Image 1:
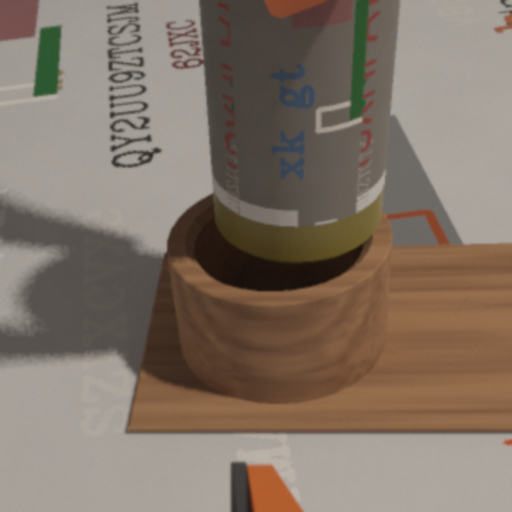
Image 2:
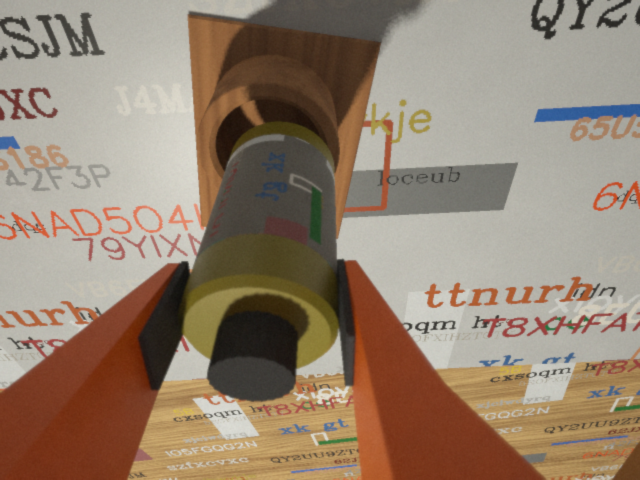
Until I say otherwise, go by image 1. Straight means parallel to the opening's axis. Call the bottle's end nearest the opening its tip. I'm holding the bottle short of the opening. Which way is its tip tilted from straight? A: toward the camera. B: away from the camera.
B

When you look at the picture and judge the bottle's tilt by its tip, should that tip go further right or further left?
The tip should go further right.

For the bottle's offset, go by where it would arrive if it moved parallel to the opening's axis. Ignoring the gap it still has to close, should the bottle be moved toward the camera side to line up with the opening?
Yes

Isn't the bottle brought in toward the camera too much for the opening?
No

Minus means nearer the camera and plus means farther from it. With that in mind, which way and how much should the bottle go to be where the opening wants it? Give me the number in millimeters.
-5.4 mm

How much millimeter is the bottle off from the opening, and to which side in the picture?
4.8 mm to the right

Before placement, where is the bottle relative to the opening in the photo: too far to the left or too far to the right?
It's too far to the right.
